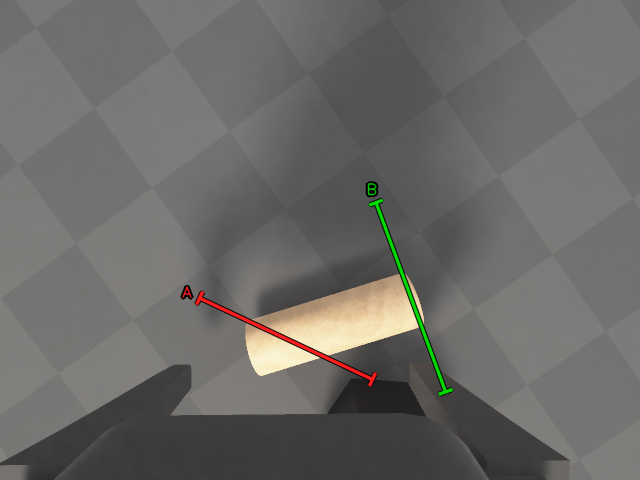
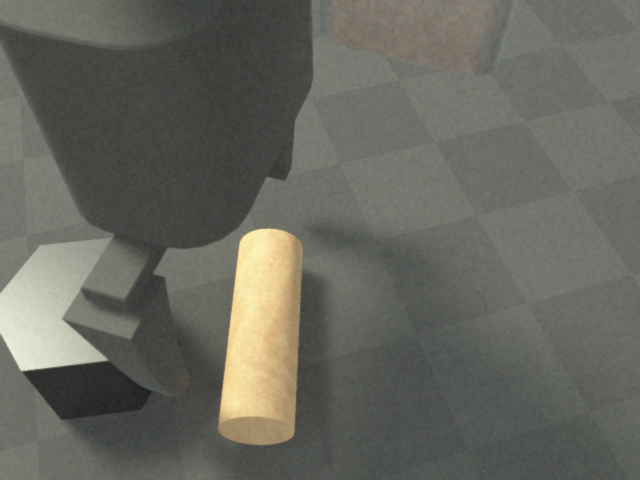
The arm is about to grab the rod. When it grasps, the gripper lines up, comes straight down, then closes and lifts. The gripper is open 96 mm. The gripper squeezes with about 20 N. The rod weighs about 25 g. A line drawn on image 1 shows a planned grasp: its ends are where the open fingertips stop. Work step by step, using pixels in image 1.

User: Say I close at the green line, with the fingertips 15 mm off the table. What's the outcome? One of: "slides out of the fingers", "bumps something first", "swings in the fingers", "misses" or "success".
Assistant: Open fingertips: (376, 202) and (445, 391)
Way in: clear.
The fingers overlap it by 11 mm from their tips.
Width at the pads: 25 mm
Once gripped, the pads press on it about 5° from head-on.
Weight: about 25 g
Center of mass: (333, 323), 38 mm horizontally from the middle of where it's gripped
The pads can hold that.
Answer: success
